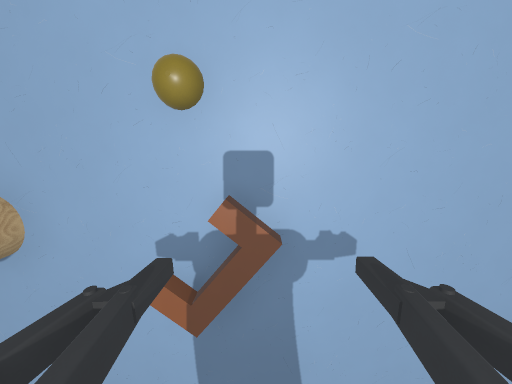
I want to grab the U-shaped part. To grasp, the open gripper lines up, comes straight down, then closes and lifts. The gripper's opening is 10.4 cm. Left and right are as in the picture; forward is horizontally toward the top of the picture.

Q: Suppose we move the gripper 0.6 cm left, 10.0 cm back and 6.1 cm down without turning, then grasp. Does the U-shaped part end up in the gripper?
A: No

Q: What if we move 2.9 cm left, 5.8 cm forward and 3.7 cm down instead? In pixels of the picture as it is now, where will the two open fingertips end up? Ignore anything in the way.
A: [150, 162] and [296, 159]

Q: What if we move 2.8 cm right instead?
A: [221, 266] and [406, 265]
